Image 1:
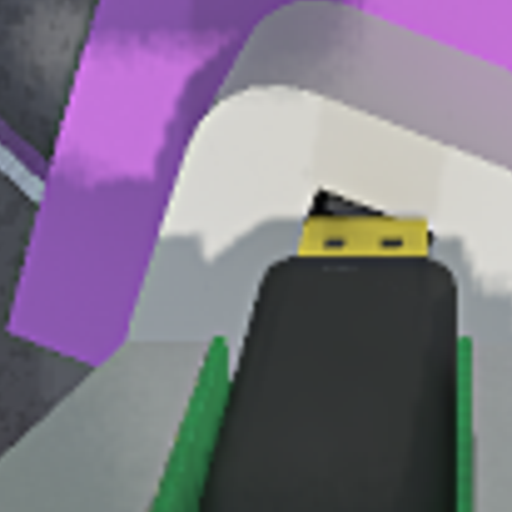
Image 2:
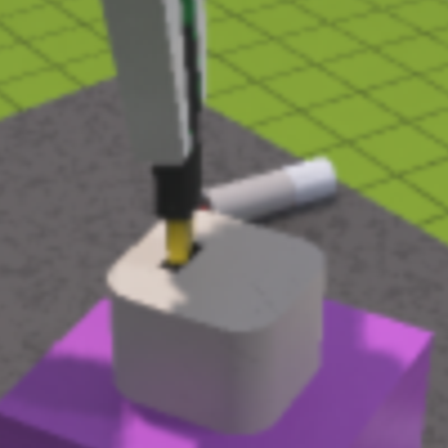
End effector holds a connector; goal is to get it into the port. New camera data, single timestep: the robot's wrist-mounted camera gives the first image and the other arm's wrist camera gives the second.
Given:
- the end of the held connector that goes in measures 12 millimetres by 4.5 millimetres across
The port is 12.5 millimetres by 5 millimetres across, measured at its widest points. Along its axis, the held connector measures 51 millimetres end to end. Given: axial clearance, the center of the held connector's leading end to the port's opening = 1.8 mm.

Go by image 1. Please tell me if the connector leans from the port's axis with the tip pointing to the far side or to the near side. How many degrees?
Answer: 2° to the far side
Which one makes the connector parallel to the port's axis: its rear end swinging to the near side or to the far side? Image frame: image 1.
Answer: Far side
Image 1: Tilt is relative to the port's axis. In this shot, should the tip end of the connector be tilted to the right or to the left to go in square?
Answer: It should be tilted to the right.
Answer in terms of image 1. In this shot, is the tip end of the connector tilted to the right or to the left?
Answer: It's tilted to the left.
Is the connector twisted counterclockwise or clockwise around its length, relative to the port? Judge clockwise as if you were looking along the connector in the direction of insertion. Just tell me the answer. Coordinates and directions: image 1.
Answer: Counterclockwise
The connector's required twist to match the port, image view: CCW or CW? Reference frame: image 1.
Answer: CW
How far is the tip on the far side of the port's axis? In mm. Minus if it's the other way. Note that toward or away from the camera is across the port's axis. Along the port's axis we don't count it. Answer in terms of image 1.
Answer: 0.0
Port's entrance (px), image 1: (368, 231)
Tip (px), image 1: (367, 239)
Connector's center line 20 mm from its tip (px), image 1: (352, 342)
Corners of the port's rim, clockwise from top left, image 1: (318, 187), (437, 233), (418, 275), (301, 229)
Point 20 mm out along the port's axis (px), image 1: (347, 337)
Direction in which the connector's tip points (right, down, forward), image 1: [0.00, -0.43, 0.90]
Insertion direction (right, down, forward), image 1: [0.03, -0.45, 0.89]
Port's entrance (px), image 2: (181, 256)
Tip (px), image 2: (181, 249)
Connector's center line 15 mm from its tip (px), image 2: (178, 191)
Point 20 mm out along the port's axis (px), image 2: (179, 179)
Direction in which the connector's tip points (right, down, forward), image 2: [-0.02, 0.77, 0.63]
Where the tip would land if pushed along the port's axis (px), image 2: (181, 256)
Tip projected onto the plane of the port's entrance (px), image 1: (368, 231)
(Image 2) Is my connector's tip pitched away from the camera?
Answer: No.
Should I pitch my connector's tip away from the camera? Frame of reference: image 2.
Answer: Yes.
